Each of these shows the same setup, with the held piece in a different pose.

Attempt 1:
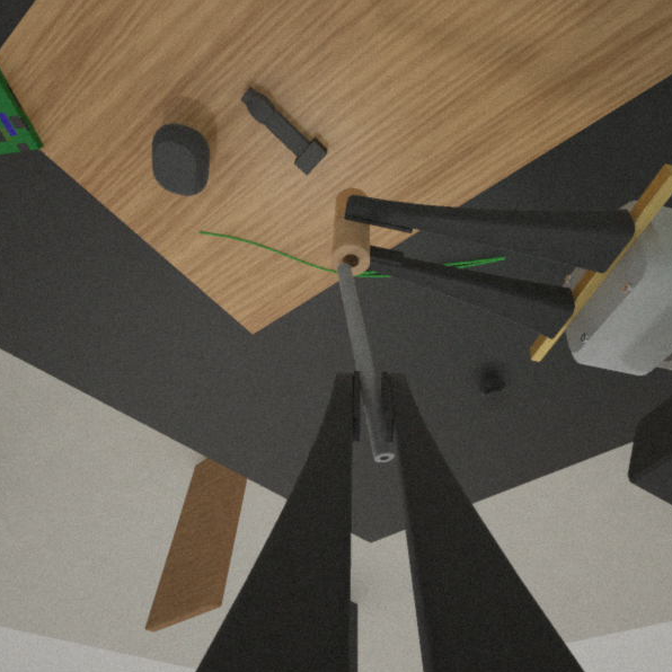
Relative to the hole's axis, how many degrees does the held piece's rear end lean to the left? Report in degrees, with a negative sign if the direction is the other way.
-10

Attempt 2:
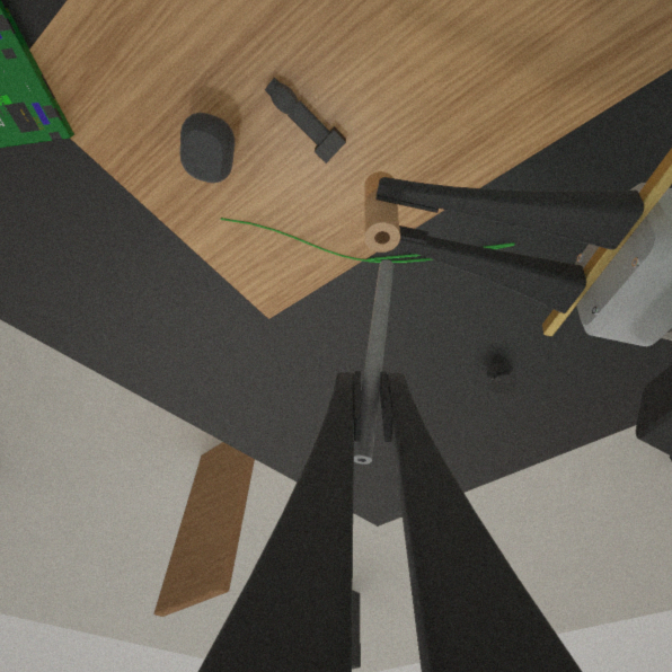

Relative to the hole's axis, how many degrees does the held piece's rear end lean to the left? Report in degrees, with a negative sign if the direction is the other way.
7

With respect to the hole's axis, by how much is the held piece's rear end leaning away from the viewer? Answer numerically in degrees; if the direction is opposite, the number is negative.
1

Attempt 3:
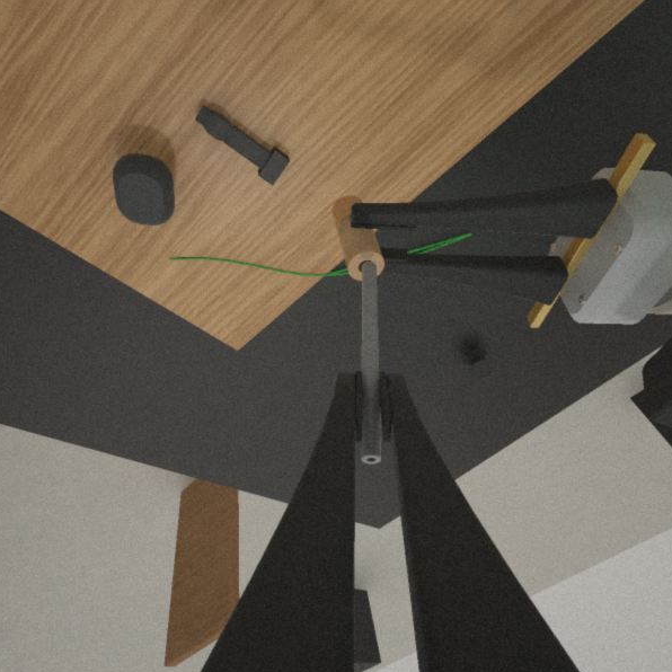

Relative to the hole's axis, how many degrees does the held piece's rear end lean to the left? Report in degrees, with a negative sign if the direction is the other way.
11

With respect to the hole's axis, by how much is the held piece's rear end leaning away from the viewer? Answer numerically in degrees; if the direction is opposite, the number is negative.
-3

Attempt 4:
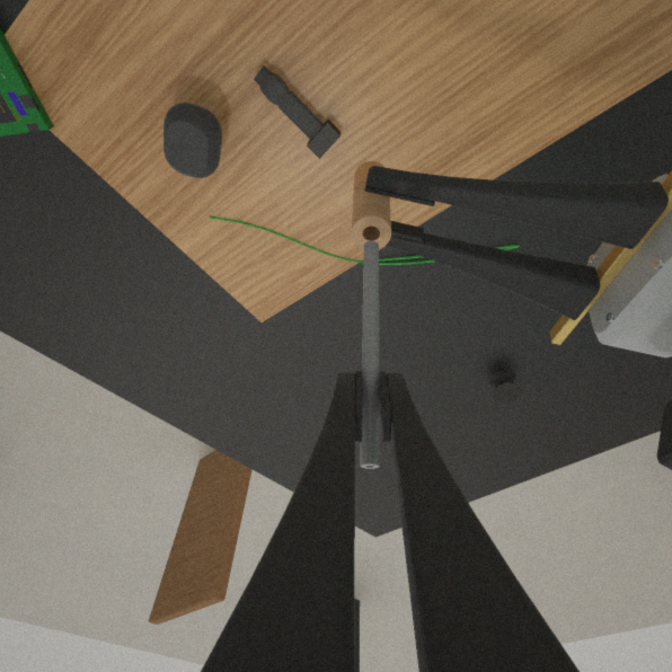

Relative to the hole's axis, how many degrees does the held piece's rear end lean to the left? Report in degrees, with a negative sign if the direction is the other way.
0

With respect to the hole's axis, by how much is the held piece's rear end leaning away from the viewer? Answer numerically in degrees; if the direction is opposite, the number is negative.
12

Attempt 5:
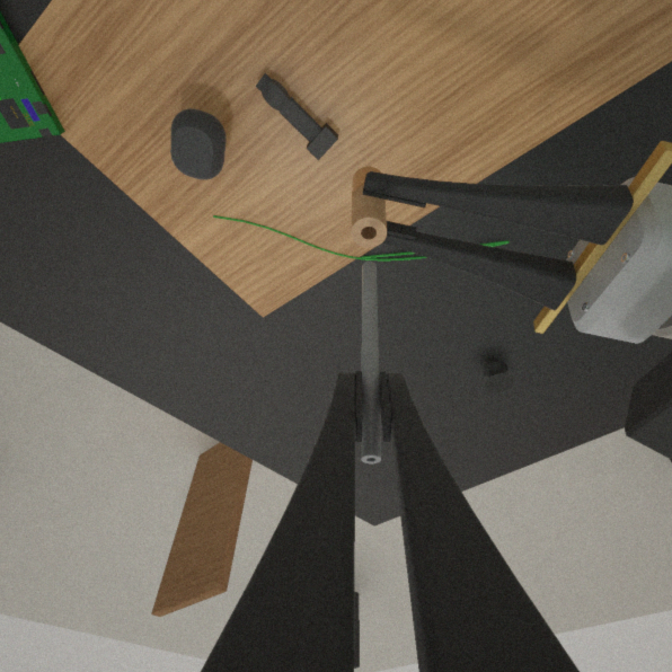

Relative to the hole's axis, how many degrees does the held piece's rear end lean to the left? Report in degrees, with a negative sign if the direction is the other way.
0

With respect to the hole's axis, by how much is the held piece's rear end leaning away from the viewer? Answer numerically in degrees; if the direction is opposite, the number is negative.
0

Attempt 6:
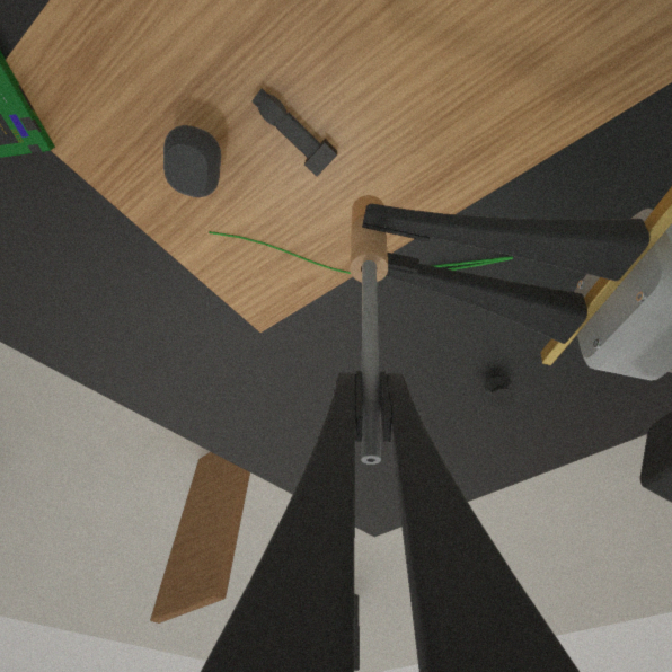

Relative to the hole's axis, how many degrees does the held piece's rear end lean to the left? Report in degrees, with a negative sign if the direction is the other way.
0

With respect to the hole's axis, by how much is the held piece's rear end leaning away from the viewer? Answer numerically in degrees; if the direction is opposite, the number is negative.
0

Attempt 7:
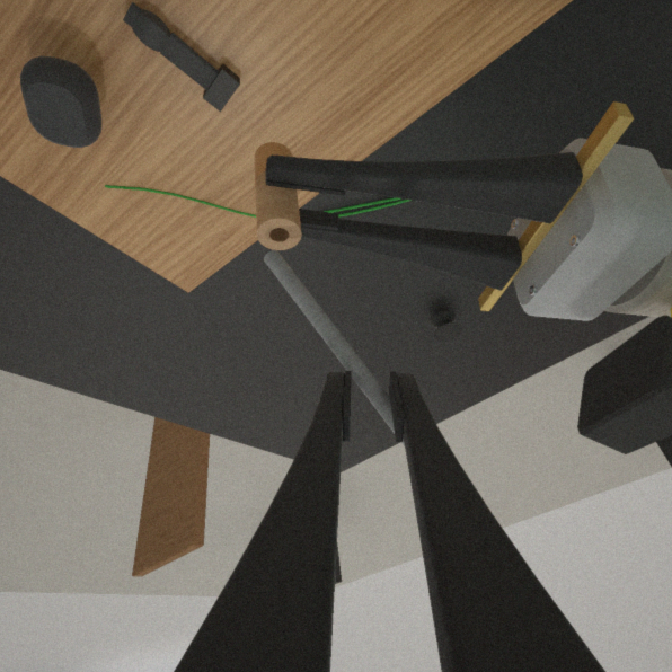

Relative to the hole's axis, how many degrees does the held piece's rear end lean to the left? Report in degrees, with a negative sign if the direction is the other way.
-30

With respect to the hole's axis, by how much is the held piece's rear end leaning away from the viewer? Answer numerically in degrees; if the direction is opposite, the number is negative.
9

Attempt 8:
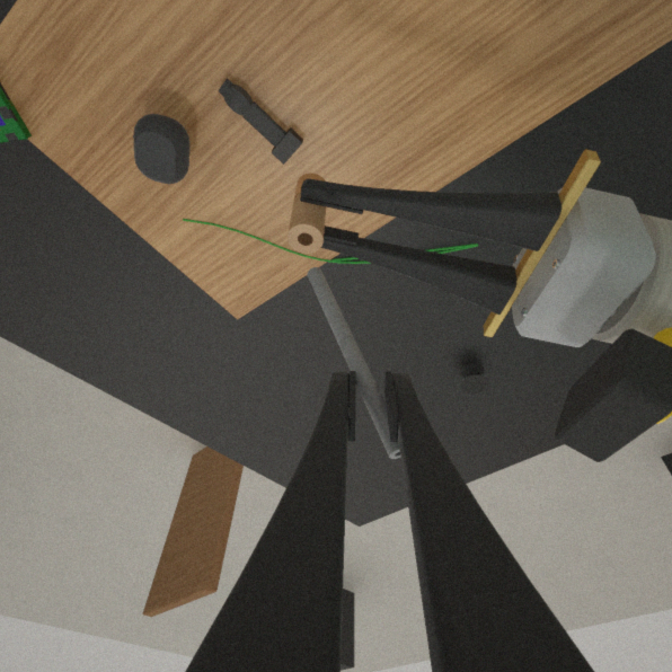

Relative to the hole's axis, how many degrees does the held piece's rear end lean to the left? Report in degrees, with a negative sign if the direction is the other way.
-21
